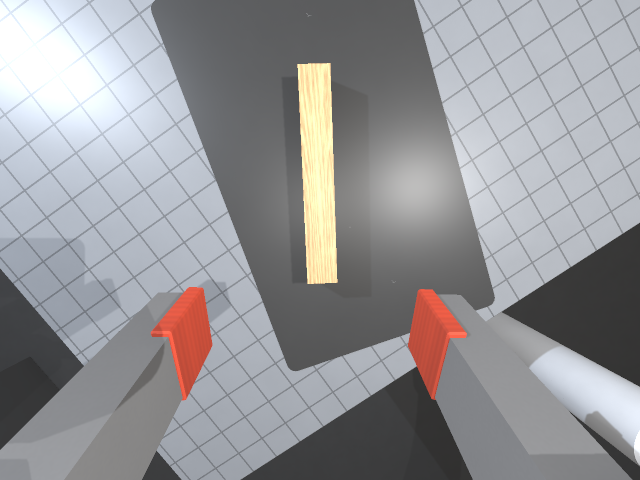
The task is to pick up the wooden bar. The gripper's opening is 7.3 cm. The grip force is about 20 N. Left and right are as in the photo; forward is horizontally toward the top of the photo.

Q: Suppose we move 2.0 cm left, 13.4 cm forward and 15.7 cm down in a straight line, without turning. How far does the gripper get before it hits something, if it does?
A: All the way
